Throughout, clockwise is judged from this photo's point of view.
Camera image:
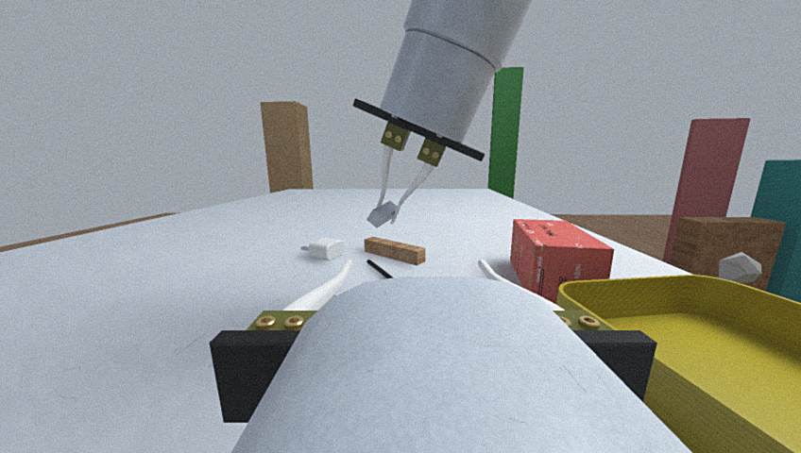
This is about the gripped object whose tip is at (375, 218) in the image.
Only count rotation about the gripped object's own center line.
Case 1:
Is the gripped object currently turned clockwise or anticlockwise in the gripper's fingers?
Clockwise

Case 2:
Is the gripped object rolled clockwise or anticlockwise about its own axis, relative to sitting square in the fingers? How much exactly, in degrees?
Clockwise, 11.3°
